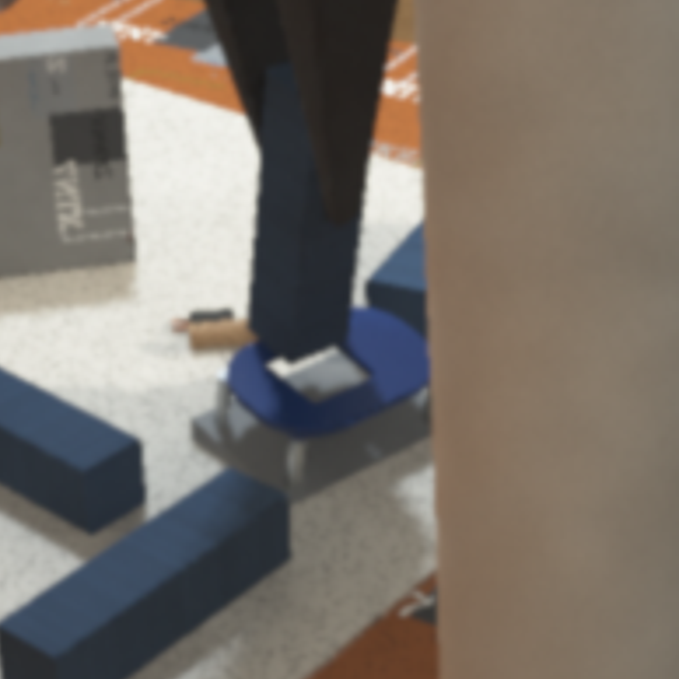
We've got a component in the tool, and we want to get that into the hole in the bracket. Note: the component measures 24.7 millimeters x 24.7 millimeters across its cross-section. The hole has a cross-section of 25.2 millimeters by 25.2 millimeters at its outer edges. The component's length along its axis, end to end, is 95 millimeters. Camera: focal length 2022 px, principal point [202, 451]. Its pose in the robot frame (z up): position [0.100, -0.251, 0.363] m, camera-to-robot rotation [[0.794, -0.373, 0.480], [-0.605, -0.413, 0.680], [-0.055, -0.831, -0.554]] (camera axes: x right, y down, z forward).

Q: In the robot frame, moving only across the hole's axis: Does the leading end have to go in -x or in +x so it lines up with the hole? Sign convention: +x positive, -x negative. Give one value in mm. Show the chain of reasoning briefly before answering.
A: Move right ≈ 8.4 mm, along [0.73, -0.68, -0.12]
Move away from the camera ≈ -15.7 mm, along [0.69, 0.72, 0.12]
x: 8.4 × 0.73 + -15.7 × 0.69 = -4.7 mm
So: -4.7

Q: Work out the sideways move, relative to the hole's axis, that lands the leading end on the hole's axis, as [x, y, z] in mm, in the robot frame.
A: [-4.7, -17.0, -2.9]

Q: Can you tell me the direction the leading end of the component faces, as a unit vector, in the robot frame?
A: [0.00, 0.17, -0.99]

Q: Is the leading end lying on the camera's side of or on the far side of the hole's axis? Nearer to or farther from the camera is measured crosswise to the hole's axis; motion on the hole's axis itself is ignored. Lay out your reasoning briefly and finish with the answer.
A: Leading end at [296, 333], hole at [319, 366]
Gap along the axis ≈ 0.1 mm
Pushed straight in, it lands at [296, 333]
Its miss has a component of 30.4 px away from the camera
Scale that way ≈ 1.94 px/mm
Offset = 30.4 / 1.94 = 15.7 mm
So: far side

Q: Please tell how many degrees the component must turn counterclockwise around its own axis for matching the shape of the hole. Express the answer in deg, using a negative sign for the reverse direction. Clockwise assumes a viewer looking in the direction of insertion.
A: +2

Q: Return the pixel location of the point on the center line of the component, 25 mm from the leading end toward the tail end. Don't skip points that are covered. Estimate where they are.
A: [303, 271]

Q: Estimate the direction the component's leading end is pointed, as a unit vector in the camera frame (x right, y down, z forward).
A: [-0.05, 0.75, 0.66]

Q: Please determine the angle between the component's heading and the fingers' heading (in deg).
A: 12

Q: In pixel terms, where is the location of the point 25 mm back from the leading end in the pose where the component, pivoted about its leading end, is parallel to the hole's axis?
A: [303, 271]
